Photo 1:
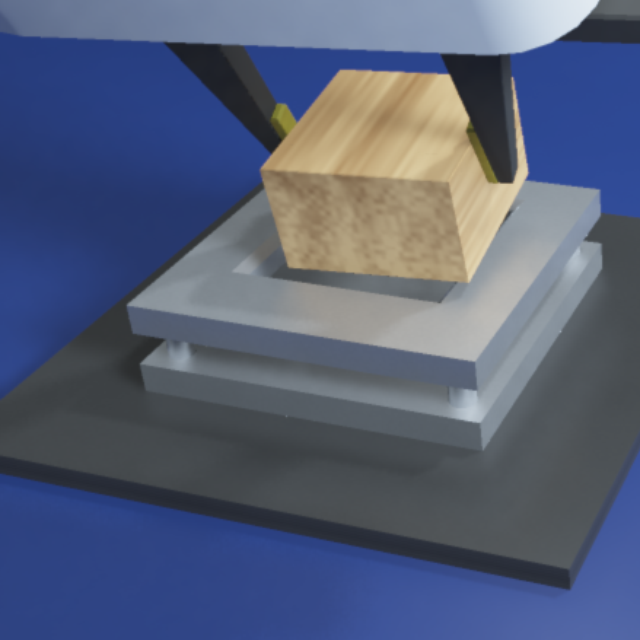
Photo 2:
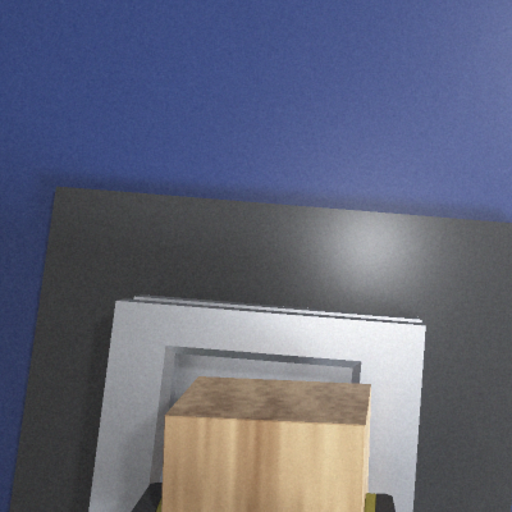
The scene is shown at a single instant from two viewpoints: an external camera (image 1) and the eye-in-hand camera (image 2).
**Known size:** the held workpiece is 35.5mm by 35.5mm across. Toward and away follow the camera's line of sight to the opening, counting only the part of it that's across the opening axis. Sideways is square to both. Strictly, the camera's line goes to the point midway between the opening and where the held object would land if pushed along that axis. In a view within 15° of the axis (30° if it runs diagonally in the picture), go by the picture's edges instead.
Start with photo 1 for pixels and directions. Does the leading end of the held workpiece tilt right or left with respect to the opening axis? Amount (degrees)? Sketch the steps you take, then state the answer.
Leading end at x=412, y=219
20 mm back along its center line: x=392, y=129
If it were straight, that would be at x=402, y=122
The difference has a component of 10.8 px left
At about 5.53 px/mm, that's 10.8 / 5.53 = 2.0 mm
Its back end leans asin(2.0 / 20) = 6° that way, so its leading end points right
Answer: 6 degrees right

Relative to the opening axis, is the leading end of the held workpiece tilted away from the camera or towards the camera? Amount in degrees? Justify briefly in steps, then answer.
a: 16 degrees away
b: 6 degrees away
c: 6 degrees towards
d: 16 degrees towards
If it were straight, the held workpiece would be seen about 63° from end-on
It's seen about 57° from end-on
Its back end leans 63 - 57 = 6° towards the camera, so its leading end points away from the camera
Answer: b

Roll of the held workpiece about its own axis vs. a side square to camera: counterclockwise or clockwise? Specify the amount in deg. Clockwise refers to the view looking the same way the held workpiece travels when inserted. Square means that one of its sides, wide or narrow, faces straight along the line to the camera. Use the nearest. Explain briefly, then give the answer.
Across its leading end, its midline runs from x=327, y=213 to x=500, y=226
Square to the camera, that would run from x=319, y=239 to x=503, y=200
So it's rolled about 28° clockwise
Answer: 28 degrees clockwise

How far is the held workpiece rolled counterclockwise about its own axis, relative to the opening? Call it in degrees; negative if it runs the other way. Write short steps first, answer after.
Across its leading end, its midline runs from x=327, y=213 to x=500, y=226
Matched to the opening, that would run from x=329, y=211 to x=498, y=228
So it's rolled about 3° counterclockwise
Answer: 3

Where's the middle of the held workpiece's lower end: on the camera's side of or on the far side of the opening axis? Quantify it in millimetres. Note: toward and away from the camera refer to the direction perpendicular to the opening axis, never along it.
3.4 mm to the camera's side
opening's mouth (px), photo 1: x=384, y=234
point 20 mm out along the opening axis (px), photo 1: x=373, y=139
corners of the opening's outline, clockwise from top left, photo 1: x=245, y=268, x=340, y=180, x=513, y=202, x=435, y=296
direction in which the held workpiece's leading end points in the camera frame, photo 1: [0.09, 0.79, 0.61]
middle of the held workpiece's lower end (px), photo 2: x=281, y=466
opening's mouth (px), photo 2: x=253, y=456
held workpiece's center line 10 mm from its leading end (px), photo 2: x=273, y=490
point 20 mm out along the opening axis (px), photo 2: x=236, y=487
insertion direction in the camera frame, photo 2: [-0.01, 0.15, 0.99]
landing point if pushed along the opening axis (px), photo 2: x=284, y=460
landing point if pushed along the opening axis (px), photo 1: x=414, y=239

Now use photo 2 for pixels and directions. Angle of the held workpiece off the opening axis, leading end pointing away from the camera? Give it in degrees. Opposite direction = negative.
-8

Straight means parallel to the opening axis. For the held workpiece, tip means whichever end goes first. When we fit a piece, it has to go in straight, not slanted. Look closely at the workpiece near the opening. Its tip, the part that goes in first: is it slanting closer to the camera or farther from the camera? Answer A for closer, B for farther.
A
